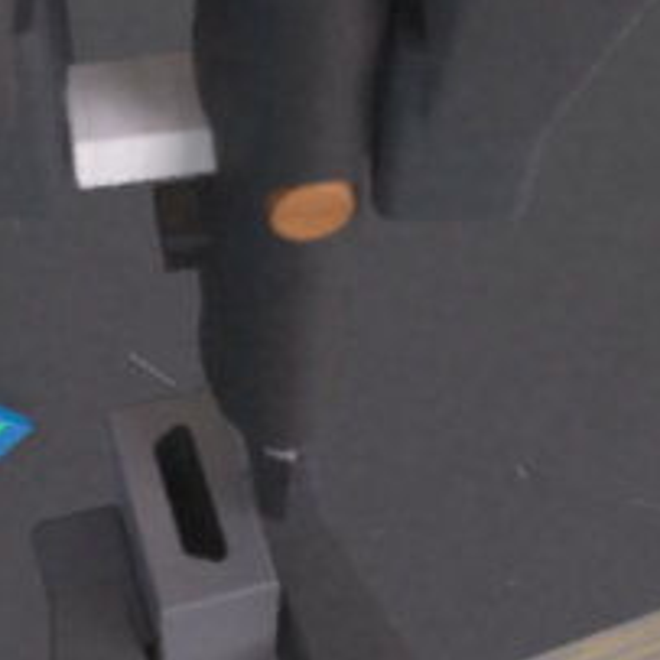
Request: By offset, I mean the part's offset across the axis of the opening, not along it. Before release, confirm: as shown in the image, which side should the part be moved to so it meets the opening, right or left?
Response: Left
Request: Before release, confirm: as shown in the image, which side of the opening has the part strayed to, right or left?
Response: Right
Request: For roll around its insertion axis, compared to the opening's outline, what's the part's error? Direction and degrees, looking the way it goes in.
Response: Clockwise 6.3°
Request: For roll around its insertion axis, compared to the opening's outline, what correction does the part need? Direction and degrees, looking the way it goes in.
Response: Counterclockwise 6.3°
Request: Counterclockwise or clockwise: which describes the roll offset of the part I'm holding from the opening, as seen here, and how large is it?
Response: Clockwise, 6.3°.
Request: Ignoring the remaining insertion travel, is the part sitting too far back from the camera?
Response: Yes.
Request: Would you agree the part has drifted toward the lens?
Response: No
